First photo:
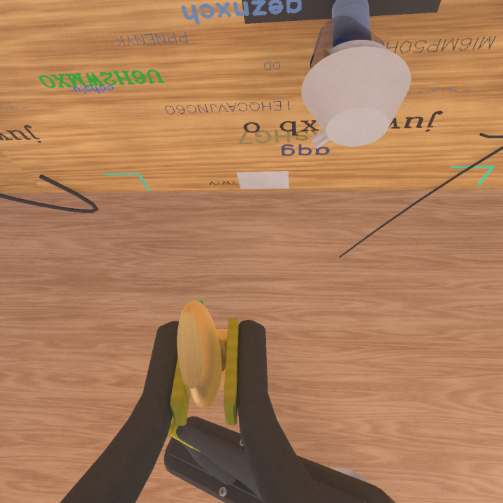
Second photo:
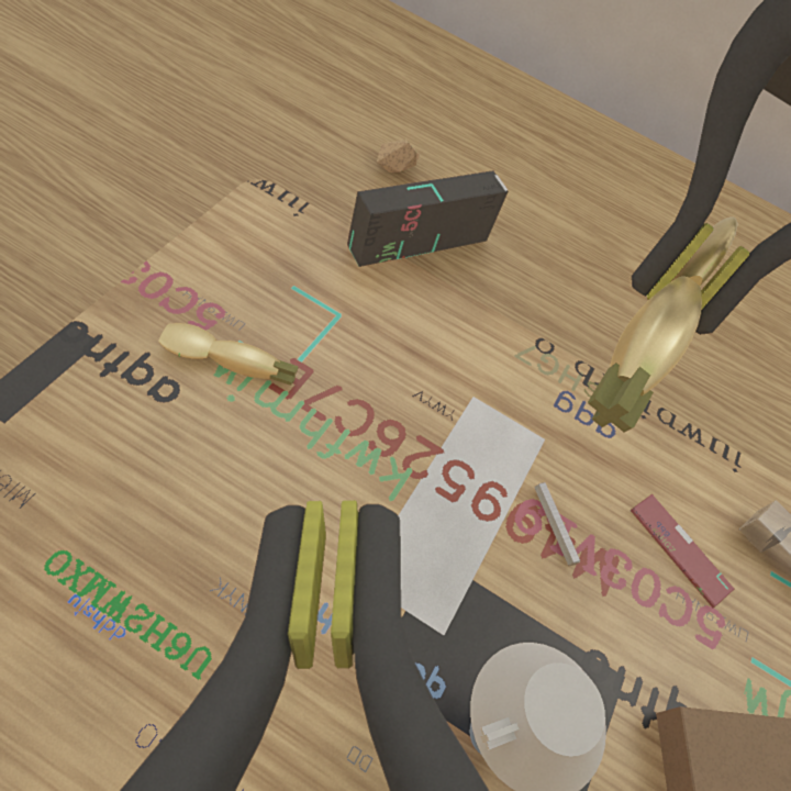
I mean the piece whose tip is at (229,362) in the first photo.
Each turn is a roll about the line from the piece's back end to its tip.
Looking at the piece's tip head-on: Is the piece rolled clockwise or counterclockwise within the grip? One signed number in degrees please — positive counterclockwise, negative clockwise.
-7

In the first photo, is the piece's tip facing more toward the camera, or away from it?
Away

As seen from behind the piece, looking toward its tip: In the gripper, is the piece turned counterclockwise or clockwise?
Counterclockwise

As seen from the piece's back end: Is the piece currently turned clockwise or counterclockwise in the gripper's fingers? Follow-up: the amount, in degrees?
7° counterclockwise

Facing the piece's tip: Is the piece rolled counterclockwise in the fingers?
No
